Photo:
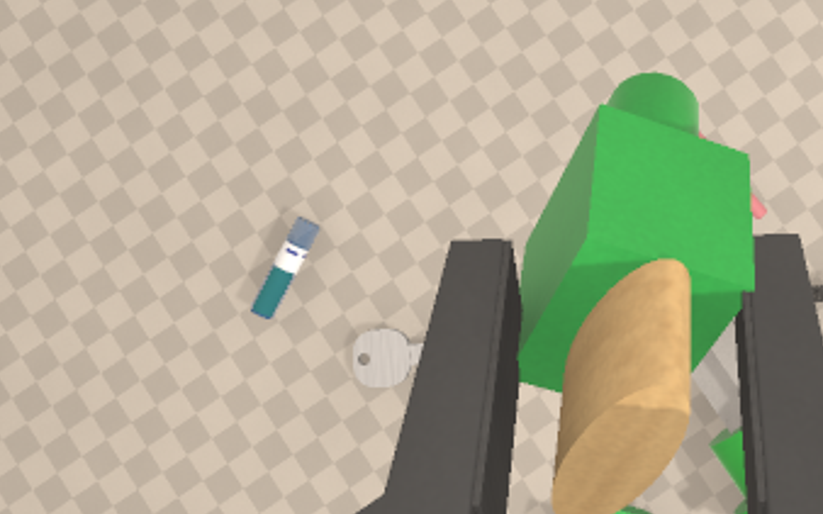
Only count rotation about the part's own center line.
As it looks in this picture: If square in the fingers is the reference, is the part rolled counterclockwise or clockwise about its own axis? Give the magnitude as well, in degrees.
Clockwise, 25°

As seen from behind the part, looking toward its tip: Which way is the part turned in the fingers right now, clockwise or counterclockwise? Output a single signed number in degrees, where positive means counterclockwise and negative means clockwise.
-25
